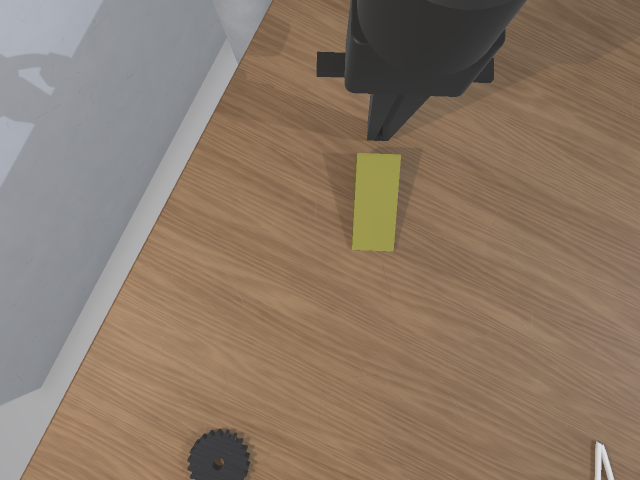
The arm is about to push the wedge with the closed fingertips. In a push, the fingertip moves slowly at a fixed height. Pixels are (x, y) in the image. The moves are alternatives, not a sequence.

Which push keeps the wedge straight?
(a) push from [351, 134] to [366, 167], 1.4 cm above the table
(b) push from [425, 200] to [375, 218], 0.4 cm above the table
(a)
